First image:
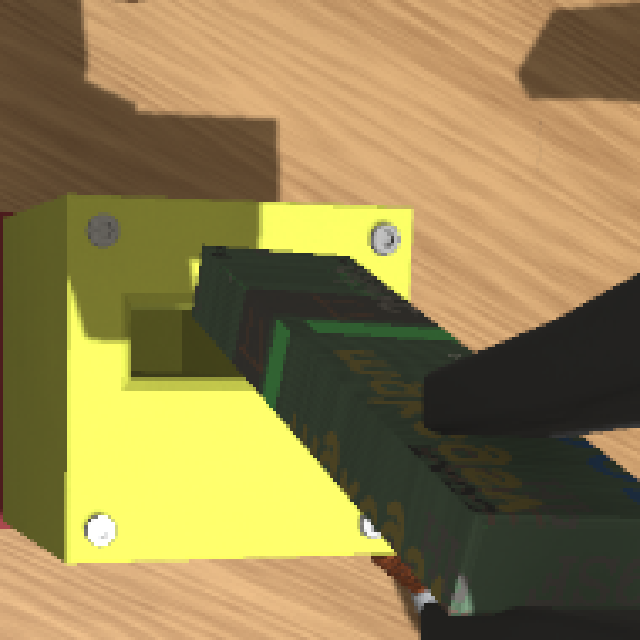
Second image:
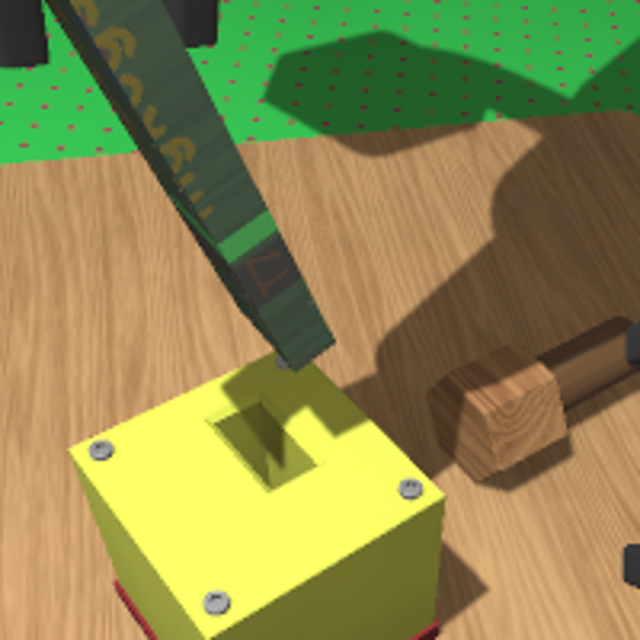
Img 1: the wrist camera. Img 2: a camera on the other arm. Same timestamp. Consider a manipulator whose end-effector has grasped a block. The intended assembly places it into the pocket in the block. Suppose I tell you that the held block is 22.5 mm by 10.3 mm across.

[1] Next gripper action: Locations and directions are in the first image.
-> Tilt the block's back end 18.4° up in the image, pivoting on its tip. Turn it 2.5° counterclockwise, as seen from its back end. Move the block 9 mm down in the image. Then slide it straight in.
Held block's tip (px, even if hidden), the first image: (269, 284)
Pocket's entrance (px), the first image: (204, 342)
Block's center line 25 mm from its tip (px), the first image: (329, 340)
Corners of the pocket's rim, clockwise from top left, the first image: (133, 303), (274, 306), (272, 380), (132, 379)
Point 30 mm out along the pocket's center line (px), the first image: (269, 344)
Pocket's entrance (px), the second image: (264, 439)
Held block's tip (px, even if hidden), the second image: (288, 328)
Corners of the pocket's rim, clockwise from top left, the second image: (212, 418), (258, 395), (317, 460), (270, 485)
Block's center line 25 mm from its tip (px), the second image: (241, 245)
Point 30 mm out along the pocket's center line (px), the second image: (250, 339)
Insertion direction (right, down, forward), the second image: [-0.05, 0.62, 0.78]
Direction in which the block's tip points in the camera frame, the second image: [0.21, 0.45, 0.87]
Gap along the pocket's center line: 29 mm
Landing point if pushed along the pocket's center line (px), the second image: (297, 422)
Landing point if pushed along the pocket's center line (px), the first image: (206, 289)

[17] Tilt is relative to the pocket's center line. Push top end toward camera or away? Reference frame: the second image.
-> away

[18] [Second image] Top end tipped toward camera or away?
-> toward
